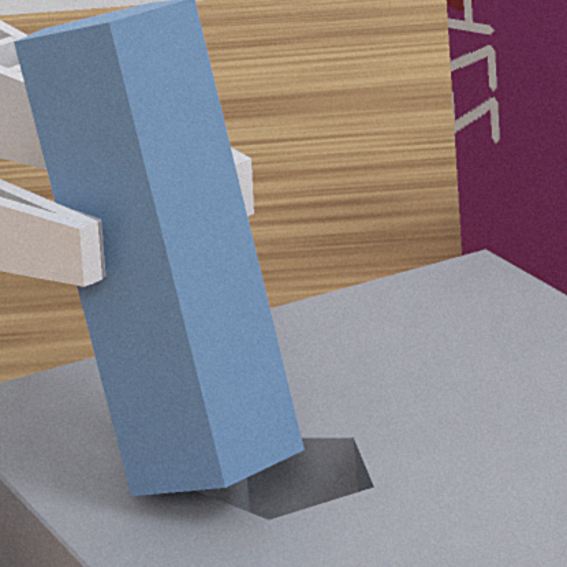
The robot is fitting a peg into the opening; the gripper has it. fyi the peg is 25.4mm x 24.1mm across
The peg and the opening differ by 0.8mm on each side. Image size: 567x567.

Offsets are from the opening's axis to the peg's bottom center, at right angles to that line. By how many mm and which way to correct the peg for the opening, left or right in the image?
10.0 mm right

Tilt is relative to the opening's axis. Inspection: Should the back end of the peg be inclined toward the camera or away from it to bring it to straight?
The back end should be inclined 12° toward the camera.

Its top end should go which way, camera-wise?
Toward the camera.

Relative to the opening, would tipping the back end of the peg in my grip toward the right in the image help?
Yes

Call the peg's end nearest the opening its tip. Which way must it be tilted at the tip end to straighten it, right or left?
left

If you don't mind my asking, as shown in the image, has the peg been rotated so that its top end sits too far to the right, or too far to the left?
Its top end sits 8° too far to the left.

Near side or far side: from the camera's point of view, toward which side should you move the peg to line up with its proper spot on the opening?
Far side
